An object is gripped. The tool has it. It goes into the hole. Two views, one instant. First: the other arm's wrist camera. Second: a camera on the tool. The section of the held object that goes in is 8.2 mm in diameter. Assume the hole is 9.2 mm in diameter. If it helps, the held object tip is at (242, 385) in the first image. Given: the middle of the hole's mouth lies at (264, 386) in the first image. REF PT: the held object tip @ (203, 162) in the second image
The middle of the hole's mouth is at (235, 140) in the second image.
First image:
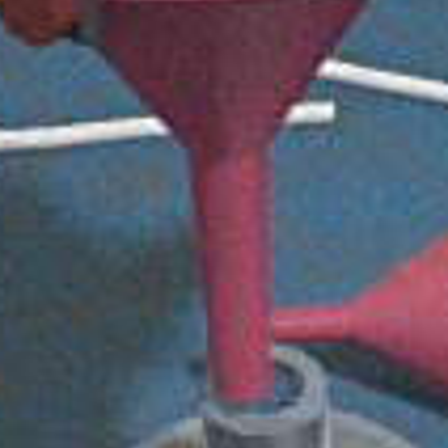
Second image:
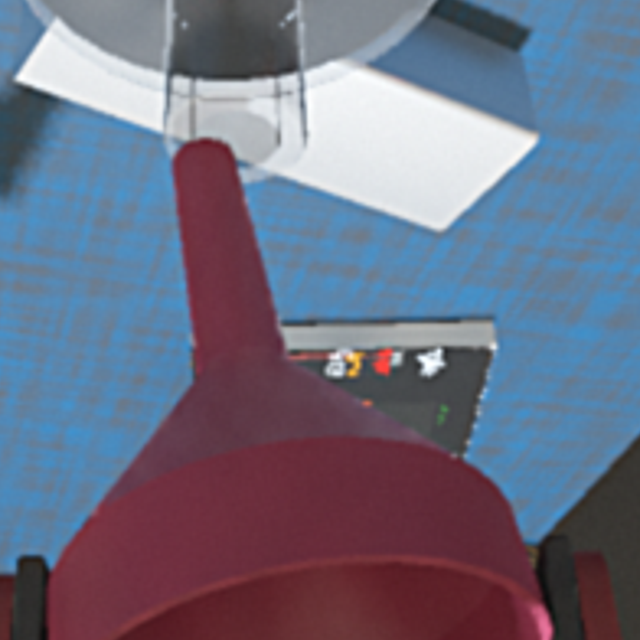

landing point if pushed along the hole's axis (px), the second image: (203, 142)
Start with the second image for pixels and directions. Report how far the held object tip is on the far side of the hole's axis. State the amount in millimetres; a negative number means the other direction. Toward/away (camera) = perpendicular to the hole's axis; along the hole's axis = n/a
0
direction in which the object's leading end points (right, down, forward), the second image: [-0.11, -0.58, 0.81]
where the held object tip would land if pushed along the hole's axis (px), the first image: (243, 401)
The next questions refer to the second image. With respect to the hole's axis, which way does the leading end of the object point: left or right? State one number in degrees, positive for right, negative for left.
-7
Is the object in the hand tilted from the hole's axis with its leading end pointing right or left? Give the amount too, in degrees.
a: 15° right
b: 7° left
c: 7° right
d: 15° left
b
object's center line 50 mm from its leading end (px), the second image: (283, 573)
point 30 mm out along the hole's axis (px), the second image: (239, 394)
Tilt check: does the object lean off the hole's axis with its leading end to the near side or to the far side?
far side
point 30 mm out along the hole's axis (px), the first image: (255, 178)
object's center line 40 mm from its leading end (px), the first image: (220, 49)
